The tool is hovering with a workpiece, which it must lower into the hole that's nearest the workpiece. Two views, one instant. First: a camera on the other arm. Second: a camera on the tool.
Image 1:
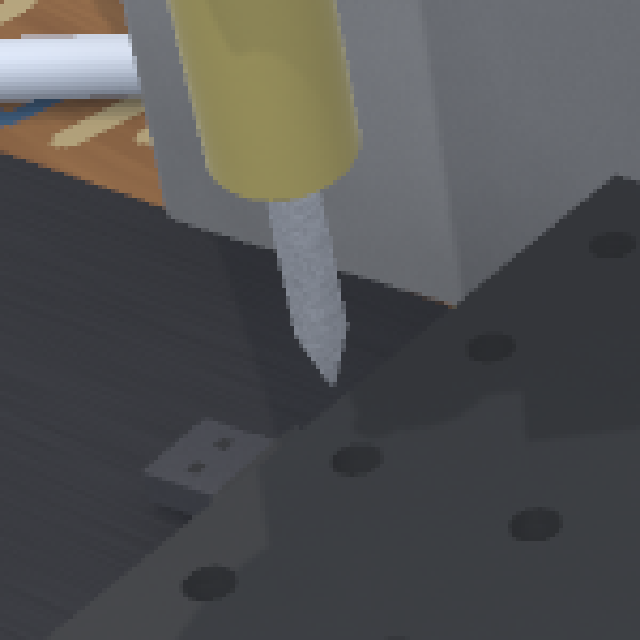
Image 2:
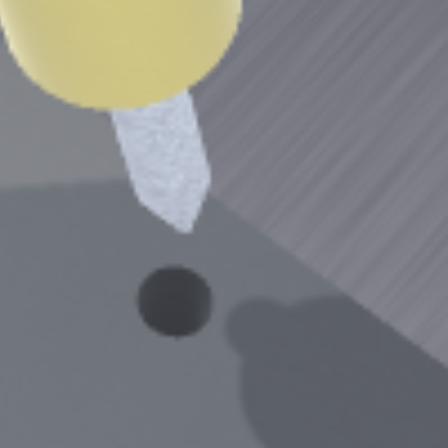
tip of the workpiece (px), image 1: (332, 382)
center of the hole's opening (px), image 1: (357, 459)
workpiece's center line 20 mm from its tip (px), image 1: (298, 222)
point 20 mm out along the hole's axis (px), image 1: (325, 278)
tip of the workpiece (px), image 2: (185, 228)
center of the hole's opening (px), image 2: (175, 301)
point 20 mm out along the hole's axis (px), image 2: (202, 163)
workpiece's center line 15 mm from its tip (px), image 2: (154, 119)
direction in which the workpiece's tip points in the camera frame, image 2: [0.20, 0.54, 0.82]
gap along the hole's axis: 9.0 mm
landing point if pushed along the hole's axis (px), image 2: (174, 287)
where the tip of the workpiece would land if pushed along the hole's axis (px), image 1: (346, 461)
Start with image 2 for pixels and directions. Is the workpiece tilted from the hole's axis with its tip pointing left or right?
right
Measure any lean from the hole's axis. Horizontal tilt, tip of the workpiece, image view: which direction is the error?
Right
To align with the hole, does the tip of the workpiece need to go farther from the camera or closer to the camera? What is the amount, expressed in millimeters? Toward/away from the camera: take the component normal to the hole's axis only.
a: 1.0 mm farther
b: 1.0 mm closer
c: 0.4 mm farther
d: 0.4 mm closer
b
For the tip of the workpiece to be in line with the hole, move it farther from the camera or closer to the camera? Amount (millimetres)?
1.0 mm closer
